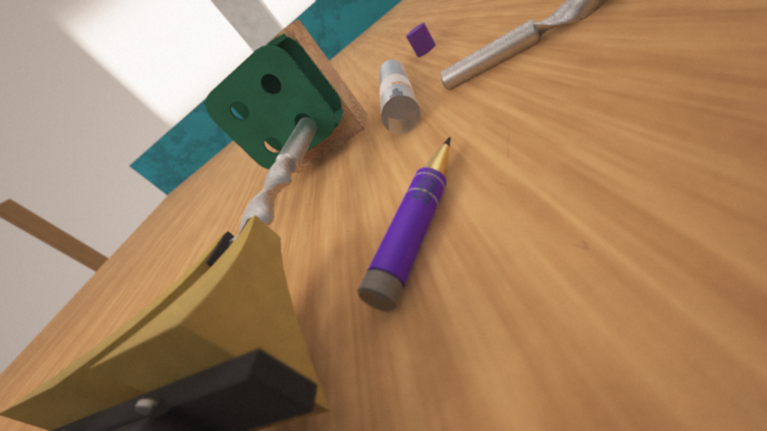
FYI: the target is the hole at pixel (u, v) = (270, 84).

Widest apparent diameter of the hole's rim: 23 px
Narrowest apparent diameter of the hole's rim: 18 px
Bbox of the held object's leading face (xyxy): [300, 118, 315, 132]
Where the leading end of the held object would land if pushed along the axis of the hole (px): [308, 124]
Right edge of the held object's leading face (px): [315, 125]
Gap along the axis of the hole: 1 mm
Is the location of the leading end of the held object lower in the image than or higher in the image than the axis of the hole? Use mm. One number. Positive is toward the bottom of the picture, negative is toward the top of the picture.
27
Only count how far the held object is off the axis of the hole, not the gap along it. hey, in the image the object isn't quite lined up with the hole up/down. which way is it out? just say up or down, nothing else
down
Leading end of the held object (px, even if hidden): [308, 125]
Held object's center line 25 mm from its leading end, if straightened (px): [299, 140]
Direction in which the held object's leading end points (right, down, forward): [0.02, -0.61, 0.79]
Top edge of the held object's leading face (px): [307, 118]
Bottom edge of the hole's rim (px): [273, 95]
